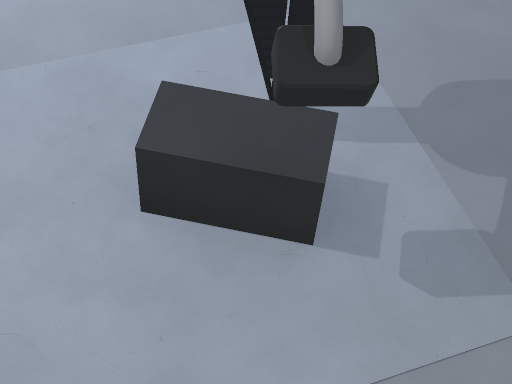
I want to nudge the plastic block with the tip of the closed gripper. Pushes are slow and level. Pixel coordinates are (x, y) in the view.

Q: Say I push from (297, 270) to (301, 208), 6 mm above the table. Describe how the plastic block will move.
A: It slides, and turns counterclockwise by about 20° (seen from above).
